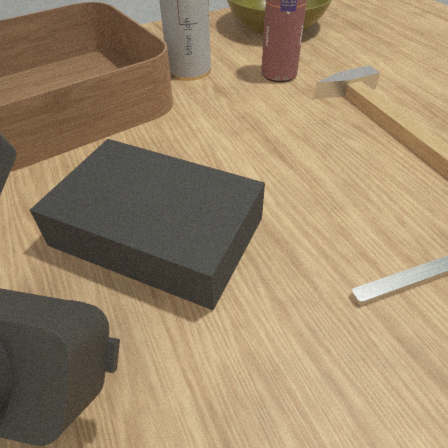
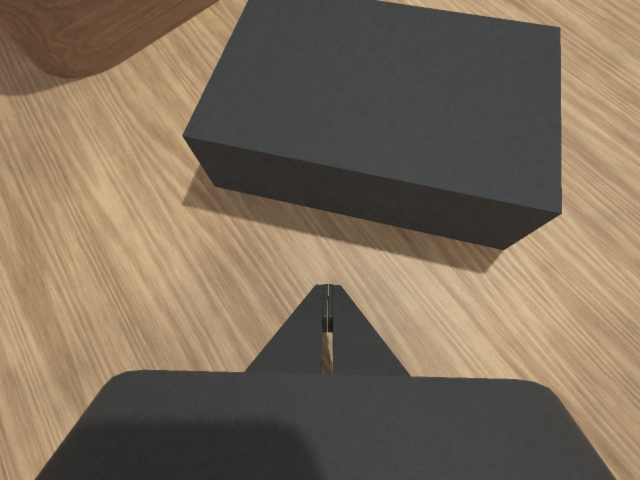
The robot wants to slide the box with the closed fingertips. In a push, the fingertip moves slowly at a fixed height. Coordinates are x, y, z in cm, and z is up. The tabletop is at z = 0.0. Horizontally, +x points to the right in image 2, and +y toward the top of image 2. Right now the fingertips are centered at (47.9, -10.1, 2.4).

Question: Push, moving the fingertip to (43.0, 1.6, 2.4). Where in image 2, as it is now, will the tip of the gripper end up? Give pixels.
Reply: (242, 94)

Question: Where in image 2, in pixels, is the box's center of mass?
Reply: (376, 112)

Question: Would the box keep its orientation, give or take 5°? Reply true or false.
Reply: false
